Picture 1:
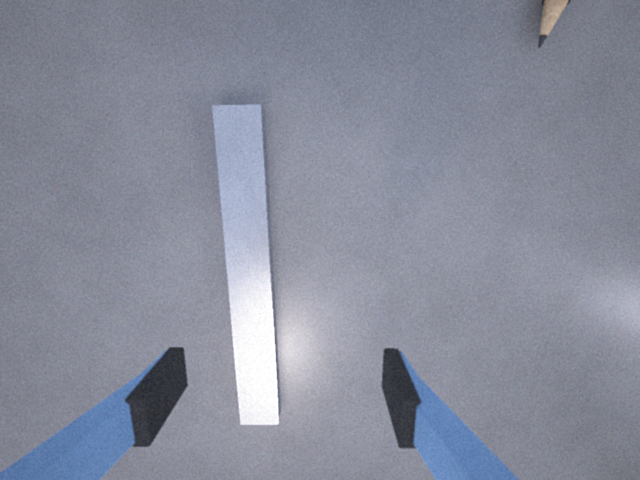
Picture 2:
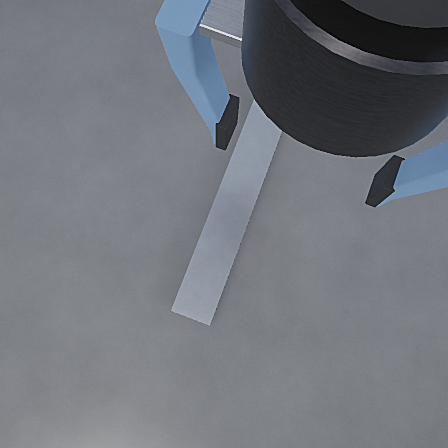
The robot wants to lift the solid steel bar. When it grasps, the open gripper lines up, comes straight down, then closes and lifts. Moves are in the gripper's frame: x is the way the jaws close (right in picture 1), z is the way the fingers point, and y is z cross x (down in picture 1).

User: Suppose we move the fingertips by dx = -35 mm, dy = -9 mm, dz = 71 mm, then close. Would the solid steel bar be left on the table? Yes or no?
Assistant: Yes

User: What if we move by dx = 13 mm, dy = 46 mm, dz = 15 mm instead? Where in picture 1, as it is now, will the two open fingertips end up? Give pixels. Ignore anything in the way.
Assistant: (231, 427) and (396, 428)

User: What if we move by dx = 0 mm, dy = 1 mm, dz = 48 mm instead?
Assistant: (222, 317) and (365, 318)

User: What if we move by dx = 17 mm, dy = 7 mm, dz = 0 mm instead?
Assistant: (227, 381) and (421, 383)
